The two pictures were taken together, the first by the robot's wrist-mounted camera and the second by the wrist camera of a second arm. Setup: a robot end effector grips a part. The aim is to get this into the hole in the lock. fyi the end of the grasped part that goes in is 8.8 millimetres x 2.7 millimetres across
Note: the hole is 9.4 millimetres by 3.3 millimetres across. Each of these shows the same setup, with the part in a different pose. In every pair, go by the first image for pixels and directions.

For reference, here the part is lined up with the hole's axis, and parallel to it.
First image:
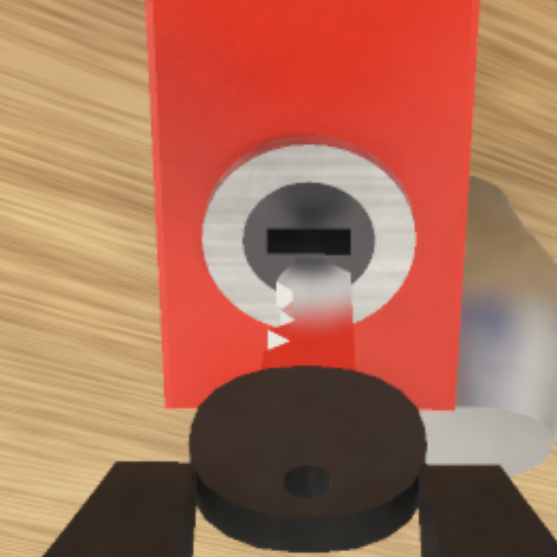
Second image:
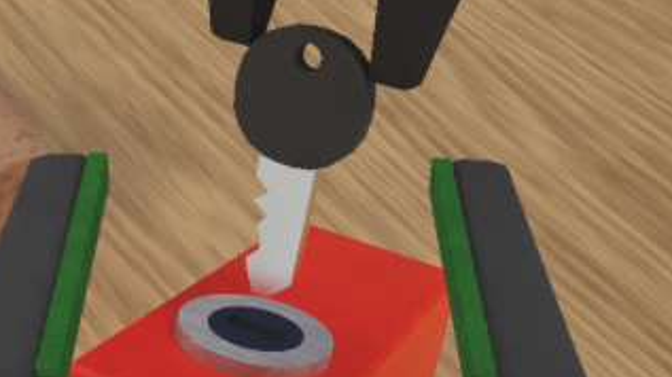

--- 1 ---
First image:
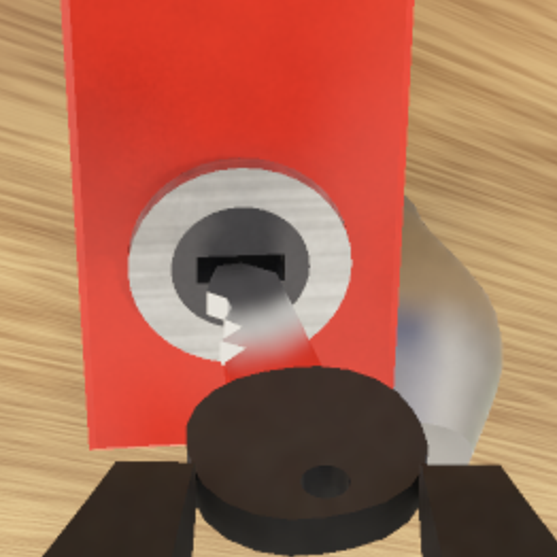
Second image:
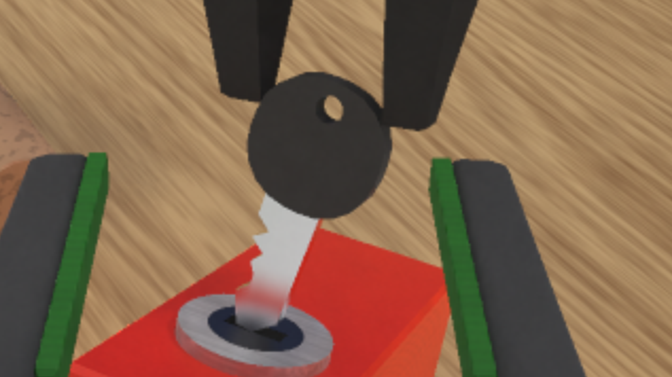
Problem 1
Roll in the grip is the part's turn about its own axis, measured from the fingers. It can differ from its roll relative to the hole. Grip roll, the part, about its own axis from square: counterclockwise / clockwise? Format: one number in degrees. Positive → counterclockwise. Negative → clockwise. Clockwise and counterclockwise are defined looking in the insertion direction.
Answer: 0

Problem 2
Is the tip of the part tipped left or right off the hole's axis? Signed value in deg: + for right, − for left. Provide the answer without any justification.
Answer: -9

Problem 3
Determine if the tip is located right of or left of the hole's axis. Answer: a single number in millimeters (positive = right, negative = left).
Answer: -1.3

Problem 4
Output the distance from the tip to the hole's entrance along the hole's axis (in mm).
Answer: 0.4 mm

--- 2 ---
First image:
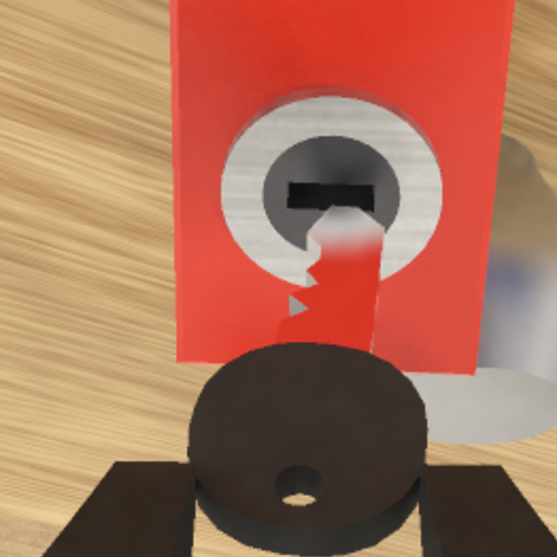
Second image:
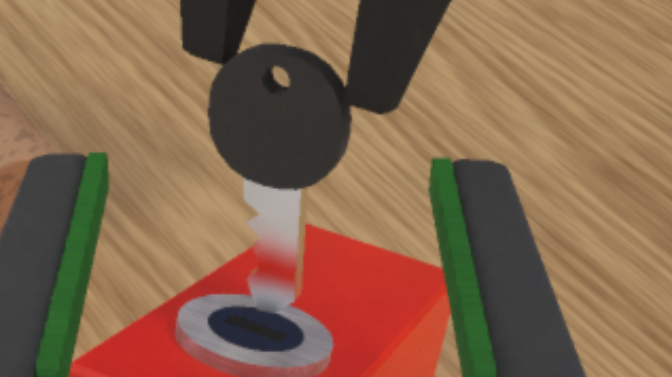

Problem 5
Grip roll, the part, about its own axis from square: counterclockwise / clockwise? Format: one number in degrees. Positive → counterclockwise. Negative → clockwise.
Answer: 1

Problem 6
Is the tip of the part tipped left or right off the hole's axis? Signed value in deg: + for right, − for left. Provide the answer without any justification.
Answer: 5

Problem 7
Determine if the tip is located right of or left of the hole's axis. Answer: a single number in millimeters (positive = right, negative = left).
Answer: 1.5

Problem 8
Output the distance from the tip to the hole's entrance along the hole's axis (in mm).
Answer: 3.9 mm
